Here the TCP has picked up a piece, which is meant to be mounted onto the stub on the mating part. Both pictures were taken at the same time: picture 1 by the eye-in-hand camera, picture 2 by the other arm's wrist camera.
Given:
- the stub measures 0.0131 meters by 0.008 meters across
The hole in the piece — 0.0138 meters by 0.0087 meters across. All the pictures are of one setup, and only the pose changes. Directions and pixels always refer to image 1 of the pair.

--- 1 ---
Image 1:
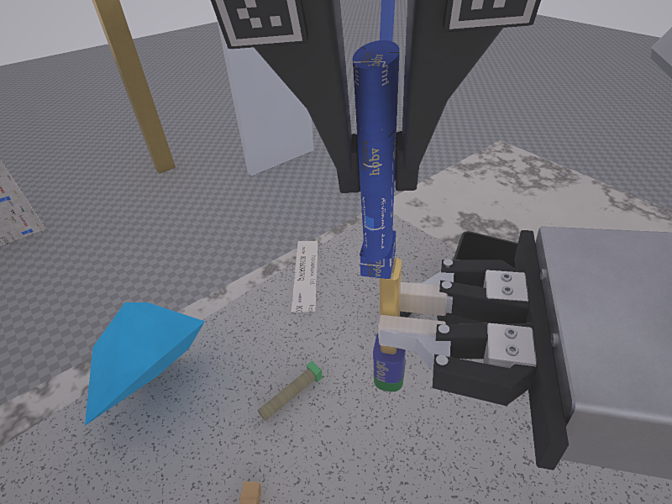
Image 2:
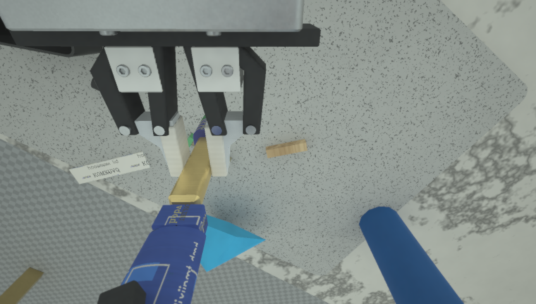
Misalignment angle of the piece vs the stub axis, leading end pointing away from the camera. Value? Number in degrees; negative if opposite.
-0.3
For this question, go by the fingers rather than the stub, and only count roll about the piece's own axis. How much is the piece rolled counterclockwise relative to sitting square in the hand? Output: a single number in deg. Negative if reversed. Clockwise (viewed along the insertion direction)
-9.4
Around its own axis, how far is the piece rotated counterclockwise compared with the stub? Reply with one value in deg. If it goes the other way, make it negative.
0.8
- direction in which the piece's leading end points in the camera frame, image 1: [0.08, 0.74, 0.67]

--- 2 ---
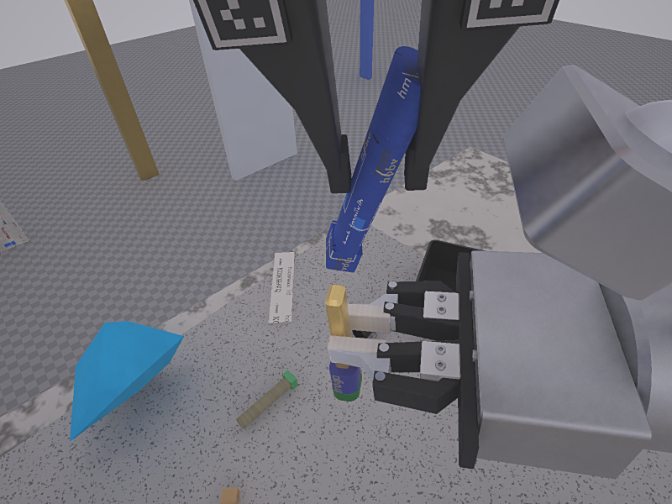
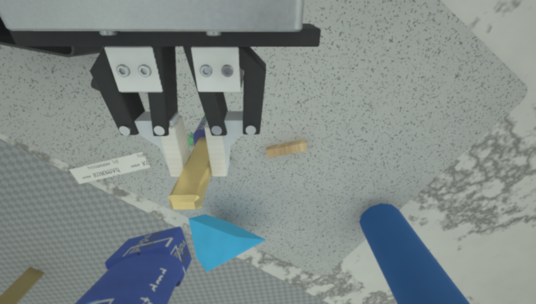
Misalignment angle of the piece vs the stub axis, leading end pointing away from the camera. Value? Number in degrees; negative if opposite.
7.2
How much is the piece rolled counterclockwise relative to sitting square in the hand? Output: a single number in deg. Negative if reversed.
4.7
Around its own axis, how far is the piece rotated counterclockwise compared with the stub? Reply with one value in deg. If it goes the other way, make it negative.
13.3
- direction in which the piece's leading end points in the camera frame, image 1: [-0.25, 0.65, 0.72]
